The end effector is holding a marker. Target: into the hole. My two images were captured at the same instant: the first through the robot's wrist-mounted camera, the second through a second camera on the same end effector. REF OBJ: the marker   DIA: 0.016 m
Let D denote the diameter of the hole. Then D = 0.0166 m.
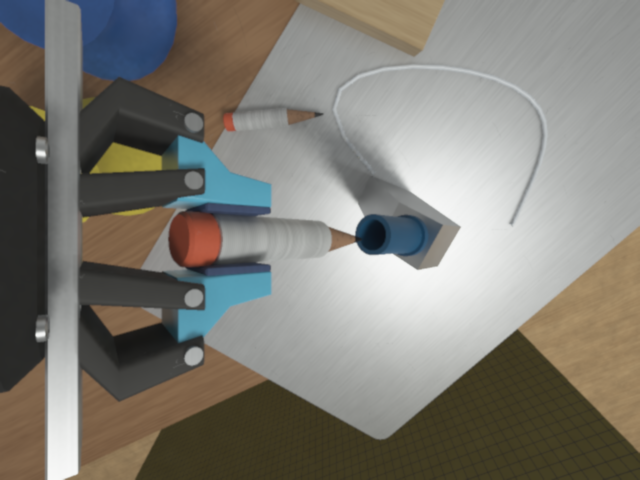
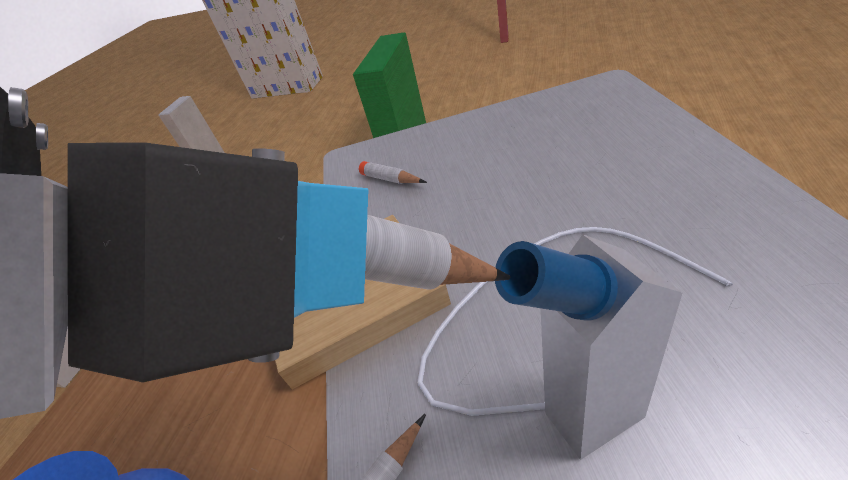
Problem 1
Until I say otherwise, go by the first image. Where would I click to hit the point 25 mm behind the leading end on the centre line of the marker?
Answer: (329, 239)

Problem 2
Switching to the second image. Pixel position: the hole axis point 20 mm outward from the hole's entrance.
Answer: (477, 263)

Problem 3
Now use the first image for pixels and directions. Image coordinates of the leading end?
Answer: (360, 239)

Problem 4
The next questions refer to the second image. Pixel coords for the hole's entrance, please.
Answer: (518, 272)

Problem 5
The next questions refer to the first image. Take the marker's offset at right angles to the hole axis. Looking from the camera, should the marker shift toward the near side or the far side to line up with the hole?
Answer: Near side

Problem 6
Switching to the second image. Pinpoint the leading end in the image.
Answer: (508, 277)

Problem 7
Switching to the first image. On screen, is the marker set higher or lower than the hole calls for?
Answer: lower

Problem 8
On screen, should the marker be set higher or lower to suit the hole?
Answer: higher

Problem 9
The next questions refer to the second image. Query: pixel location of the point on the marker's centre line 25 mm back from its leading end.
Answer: (452, 265)

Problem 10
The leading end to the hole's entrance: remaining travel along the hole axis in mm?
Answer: 7.2 mm

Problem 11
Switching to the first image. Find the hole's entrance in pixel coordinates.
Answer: (372, 234)

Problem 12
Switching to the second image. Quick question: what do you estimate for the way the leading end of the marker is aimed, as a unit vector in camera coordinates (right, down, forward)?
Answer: [0.77, 0.19, 0.61]

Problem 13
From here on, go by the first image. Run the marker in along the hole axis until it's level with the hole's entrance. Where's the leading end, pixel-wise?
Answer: (368, 239)

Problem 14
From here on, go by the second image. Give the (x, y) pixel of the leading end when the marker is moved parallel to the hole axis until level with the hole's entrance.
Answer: (522, 280)

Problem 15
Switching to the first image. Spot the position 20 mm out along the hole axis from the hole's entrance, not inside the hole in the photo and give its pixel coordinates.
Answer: (349, 234)

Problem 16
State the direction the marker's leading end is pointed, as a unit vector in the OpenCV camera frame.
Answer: [0.66, 0.00, 0.75]

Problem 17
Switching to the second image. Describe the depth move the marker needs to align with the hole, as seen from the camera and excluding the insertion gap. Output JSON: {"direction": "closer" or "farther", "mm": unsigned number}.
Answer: {"direction": "farther", "mm": 2.4}

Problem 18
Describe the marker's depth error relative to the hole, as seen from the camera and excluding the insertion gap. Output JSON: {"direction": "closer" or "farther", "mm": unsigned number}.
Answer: {"direction": "closer", "mm": 2.4}
